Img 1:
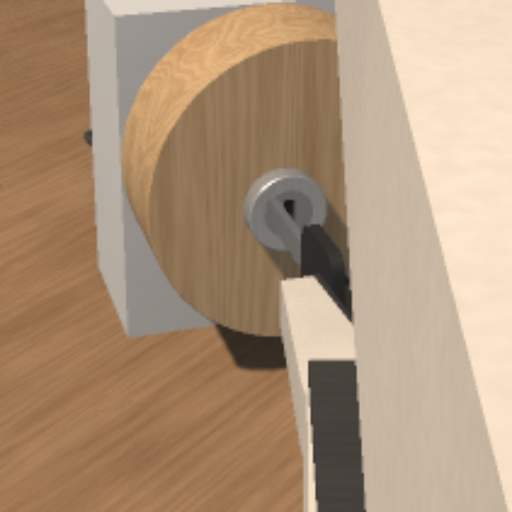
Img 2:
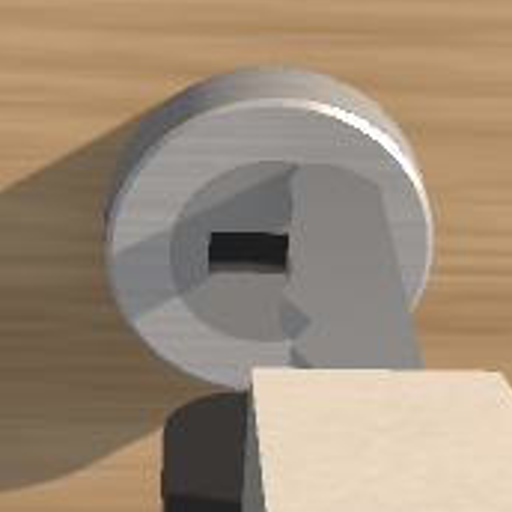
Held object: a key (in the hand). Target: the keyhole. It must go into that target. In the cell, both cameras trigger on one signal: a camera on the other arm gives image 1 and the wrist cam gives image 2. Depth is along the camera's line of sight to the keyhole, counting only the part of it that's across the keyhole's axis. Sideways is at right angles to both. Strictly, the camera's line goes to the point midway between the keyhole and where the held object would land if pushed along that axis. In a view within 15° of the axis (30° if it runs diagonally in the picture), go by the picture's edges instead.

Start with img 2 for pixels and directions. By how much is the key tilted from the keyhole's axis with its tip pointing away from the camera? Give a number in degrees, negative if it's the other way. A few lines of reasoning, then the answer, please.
If it were straight, the key would be seen about 25° from end-on
It's seen about 25° from end-on
Its back end leans 25 - 25 = 0°
Final answer: 0
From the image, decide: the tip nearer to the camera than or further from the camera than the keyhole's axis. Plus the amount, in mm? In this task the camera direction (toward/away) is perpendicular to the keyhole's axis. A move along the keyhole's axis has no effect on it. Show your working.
Img 2: tip at (316, 179), keyhole at (269, 253)
Img 1: tip at (269, 207), keyhole at (289, 213)
Let g be the gap along the axis, d the offset away from img 2's camera, and s the offset to the right in img 2
s ≈ 3.8 mm
In img 2 it looks -4.3 mm out along the axis: 0.45 g + 0.89 d - 0.02 s = -4.3
In img 1 it looks -3.0 mm across the axis (right is positive): 0.92 d + 0.38 s = -3.0
Solving: g = 0.2 mm, d = -4.8 mm
Final answer: 4.8 mm nearer
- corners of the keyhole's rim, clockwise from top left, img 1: (283, 200), (294, 199), (294, 227), (283, 228)
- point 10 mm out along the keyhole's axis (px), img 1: (301, 230)
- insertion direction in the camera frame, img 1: [-0.28, -0.36, 0.89]
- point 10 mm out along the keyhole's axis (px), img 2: (279, 325)
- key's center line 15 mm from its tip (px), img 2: (336, 284)
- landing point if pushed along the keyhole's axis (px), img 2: (316, 178)
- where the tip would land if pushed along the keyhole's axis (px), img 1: (269, 207)
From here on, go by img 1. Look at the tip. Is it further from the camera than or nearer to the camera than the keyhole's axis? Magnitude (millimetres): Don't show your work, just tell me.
5.3 mm nearer
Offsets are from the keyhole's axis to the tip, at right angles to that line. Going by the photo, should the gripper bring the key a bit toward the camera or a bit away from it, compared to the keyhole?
A bit away from the camera, 5.3 mm.
